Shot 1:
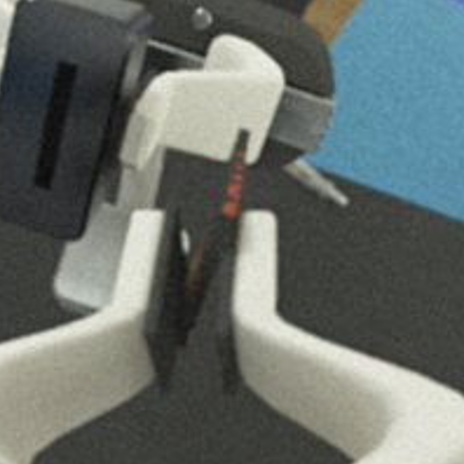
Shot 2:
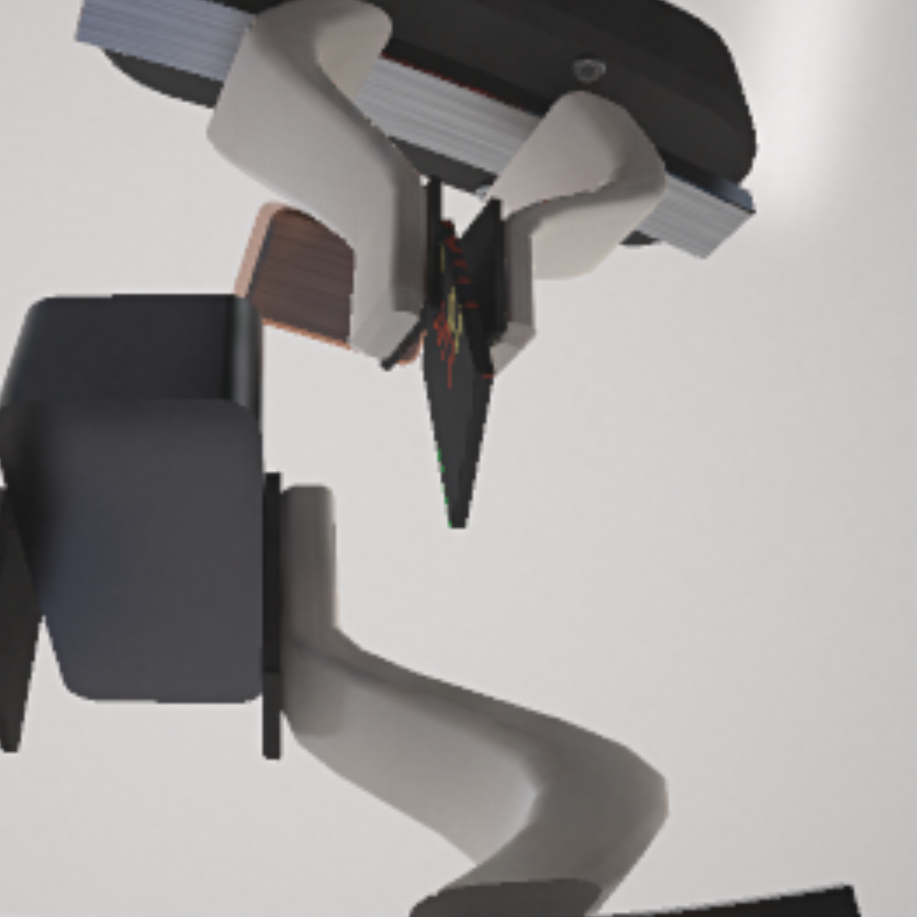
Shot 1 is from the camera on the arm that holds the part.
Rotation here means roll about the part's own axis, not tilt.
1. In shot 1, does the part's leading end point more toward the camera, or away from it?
Away
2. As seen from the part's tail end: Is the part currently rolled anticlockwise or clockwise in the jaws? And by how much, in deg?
Clockwise, 20 deg
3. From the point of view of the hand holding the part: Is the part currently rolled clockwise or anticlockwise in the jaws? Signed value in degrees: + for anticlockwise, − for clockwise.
-20
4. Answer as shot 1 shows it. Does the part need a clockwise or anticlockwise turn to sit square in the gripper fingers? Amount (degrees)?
Anticlockwise, 20 deg
